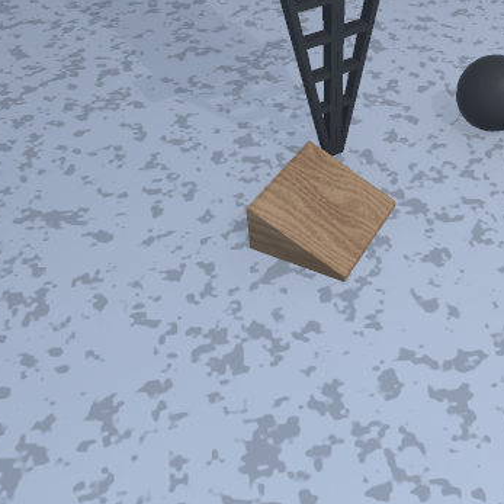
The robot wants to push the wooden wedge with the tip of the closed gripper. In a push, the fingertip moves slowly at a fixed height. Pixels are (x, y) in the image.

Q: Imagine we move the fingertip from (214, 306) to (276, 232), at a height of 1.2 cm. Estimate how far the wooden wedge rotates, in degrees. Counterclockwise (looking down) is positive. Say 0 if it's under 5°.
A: 0
